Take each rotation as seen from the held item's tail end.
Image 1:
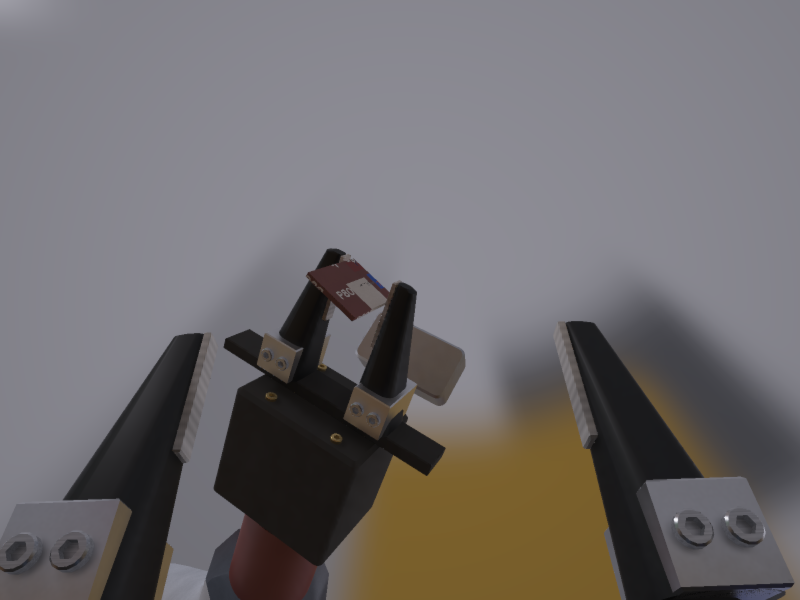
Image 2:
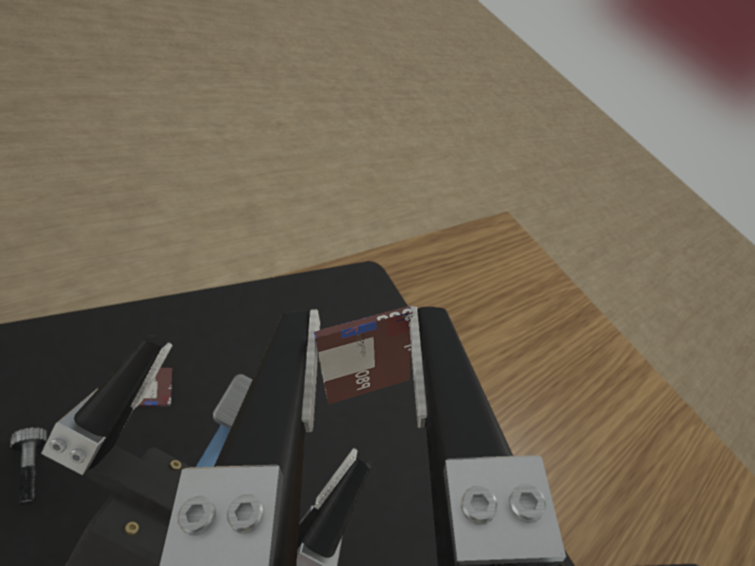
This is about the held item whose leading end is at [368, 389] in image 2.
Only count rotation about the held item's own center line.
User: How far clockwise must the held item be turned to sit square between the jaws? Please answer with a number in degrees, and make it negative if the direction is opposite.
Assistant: +17
